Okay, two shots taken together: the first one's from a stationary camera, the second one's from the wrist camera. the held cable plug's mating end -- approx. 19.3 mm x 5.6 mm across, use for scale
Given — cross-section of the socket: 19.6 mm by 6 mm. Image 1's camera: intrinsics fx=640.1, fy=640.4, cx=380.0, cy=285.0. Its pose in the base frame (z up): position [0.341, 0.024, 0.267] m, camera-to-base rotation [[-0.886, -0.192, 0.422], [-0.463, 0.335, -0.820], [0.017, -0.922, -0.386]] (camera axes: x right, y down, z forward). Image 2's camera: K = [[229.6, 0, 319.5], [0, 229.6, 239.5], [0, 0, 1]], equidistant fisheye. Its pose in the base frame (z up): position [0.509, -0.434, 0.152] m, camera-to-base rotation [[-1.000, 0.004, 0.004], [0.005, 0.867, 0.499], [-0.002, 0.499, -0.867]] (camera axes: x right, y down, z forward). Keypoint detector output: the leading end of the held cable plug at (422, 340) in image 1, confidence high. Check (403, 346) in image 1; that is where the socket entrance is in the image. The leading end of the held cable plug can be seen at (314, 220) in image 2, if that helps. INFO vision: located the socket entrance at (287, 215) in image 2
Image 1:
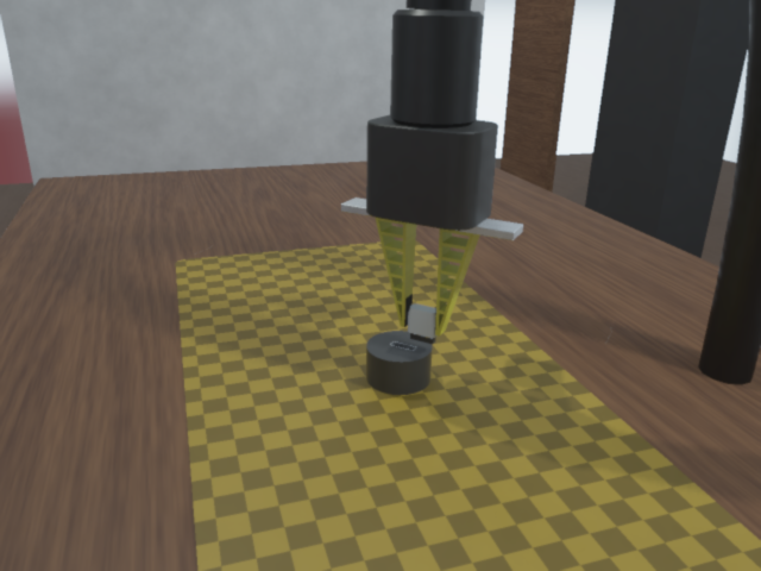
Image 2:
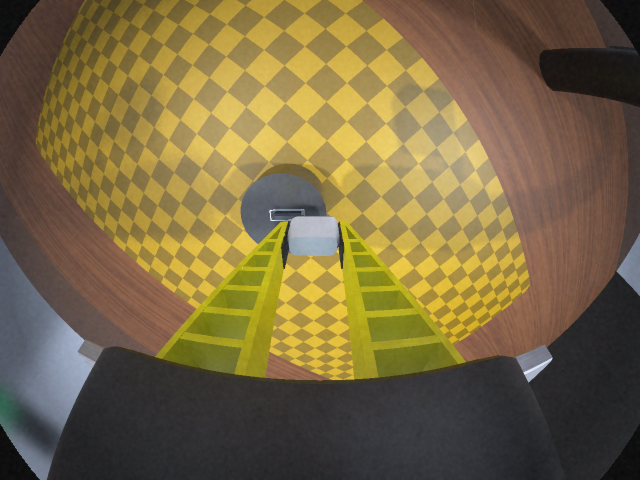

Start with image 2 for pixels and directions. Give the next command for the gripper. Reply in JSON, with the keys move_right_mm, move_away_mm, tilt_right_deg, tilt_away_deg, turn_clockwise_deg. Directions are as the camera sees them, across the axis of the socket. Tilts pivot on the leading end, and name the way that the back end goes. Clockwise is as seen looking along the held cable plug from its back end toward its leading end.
{"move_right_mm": -15.6, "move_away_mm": 3.9, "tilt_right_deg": 0, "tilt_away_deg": 0, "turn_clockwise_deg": 0}
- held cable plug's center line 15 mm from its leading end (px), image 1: (423, 322)
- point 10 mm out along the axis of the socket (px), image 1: (403, 334)
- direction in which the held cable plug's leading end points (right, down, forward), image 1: [-0.02, 0.92, 0.39]
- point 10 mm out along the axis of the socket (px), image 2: (285, 222)
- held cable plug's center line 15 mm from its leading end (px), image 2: (313, 233)
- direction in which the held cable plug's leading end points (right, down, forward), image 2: [0.00, -0.50, 0.87]
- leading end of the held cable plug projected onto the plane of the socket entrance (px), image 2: (314, 214)
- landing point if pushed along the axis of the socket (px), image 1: (422, 350)
